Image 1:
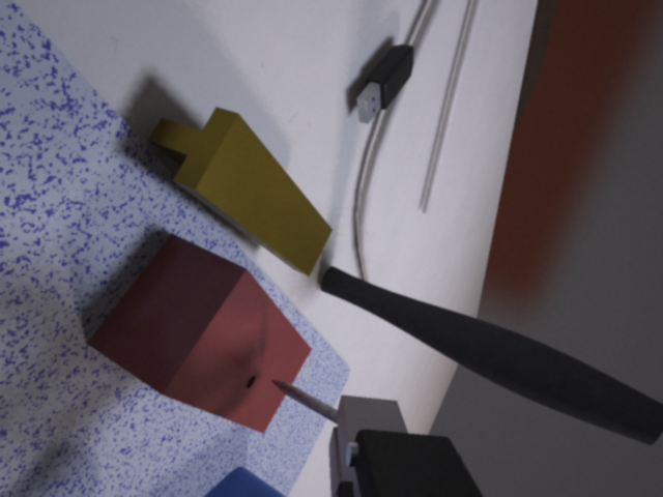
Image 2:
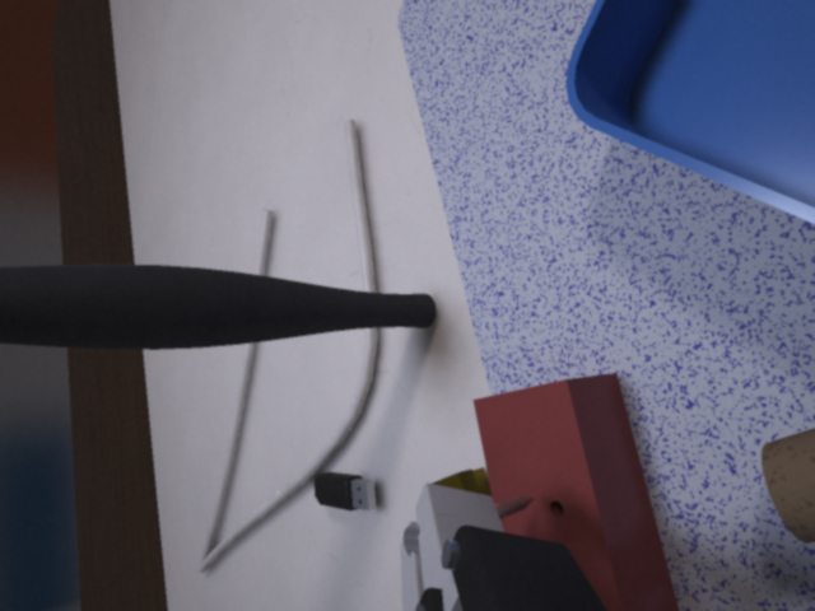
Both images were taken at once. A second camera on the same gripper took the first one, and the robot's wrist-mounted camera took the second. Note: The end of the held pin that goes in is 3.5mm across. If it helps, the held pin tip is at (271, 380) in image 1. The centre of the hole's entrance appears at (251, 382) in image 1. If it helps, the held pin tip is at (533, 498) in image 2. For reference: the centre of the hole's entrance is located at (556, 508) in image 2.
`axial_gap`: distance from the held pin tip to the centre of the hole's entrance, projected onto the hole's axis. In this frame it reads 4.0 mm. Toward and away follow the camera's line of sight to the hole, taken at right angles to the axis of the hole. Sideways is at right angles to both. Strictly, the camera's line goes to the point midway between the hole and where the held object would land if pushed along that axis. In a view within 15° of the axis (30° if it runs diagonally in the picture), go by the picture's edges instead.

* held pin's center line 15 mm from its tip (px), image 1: (312, 402)
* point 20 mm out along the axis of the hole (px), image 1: (305, 414)
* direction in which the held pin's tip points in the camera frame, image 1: [-0.85, -0.33, 0.40]
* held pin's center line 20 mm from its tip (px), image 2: (483, 517)
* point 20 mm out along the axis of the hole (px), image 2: (508, 527)
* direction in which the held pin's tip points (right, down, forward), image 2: [0.76, 0.00, 0.65]
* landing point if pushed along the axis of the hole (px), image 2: (542, 495)
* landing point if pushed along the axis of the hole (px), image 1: (261, 374)
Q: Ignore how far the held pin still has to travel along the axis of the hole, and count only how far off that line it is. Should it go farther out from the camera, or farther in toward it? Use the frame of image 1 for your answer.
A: Farther in toward the camera, 3.7 mm.
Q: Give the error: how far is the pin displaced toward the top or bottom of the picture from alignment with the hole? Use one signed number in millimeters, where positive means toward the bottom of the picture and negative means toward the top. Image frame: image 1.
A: -3.6 mm
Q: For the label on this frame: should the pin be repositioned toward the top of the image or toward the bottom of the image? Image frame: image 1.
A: Bottom
